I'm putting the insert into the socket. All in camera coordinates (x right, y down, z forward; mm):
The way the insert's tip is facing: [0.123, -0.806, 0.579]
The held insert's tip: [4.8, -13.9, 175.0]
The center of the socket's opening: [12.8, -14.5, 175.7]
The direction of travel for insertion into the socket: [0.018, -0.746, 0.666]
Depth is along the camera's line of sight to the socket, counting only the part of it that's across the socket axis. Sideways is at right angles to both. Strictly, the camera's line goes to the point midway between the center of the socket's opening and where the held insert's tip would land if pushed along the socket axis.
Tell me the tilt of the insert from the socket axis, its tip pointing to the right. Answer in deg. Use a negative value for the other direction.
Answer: 6
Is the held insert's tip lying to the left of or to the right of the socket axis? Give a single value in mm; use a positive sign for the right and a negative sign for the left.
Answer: -8.0
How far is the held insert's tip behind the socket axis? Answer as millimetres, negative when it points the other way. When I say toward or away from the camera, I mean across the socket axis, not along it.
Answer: -0.5
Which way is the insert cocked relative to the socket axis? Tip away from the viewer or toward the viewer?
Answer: toward
